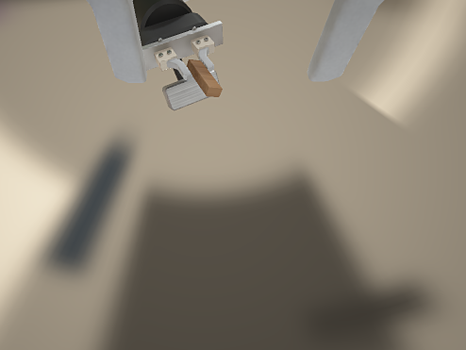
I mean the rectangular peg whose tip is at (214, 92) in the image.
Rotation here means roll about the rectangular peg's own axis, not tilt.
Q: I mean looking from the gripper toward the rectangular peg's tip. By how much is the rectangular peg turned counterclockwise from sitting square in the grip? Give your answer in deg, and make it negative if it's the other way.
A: 27.1

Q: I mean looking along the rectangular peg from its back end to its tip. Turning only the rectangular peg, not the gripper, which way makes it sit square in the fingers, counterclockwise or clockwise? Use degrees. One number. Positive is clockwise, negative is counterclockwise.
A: 27.1
